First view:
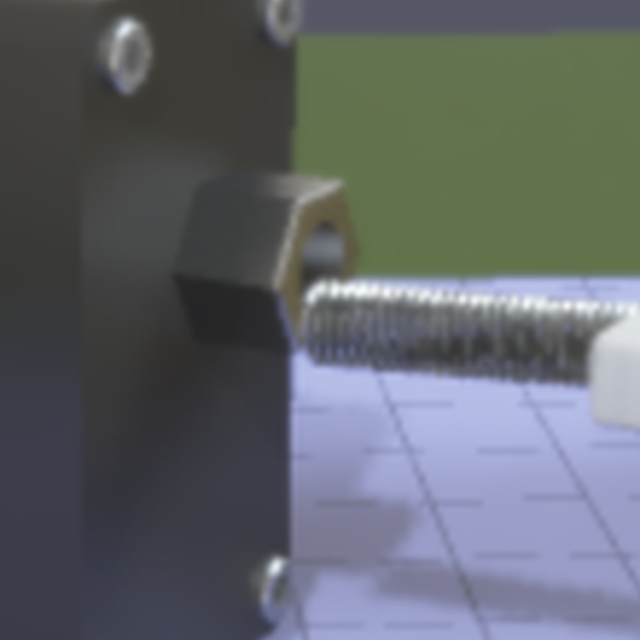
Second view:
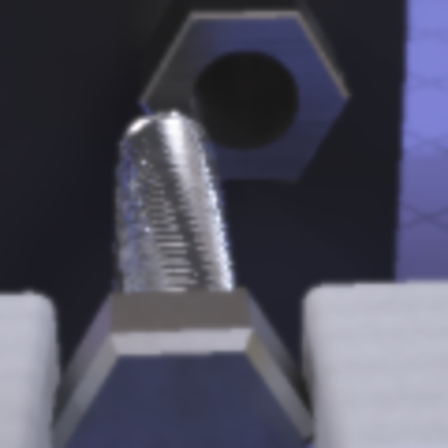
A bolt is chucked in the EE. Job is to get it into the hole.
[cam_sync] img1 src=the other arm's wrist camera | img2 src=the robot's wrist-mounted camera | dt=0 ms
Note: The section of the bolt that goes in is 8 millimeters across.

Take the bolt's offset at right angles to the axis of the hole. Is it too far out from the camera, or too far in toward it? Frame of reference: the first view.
Too far in toward the camera, 5.3 mm.
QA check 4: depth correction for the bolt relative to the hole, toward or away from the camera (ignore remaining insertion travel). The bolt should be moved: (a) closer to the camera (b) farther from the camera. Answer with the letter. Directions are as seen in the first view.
b
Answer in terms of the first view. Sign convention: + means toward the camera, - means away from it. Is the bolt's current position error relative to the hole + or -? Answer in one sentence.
The error is +.
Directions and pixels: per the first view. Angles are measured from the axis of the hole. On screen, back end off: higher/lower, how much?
Higher, 4°
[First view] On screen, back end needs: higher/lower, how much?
Lower, 4°
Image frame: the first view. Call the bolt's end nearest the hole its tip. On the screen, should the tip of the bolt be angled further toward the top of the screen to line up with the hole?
Yes
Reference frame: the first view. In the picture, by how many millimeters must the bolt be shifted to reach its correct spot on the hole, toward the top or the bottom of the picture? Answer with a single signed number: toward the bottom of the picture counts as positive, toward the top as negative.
-5.2 mm
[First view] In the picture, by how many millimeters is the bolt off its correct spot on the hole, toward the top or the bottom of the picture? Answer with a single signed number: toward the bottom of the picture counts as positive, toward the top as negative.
+5.2 mm
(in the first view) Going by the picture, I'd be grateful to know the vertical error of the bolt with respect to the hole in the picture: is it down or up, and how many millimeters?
Down, 5.2 mm
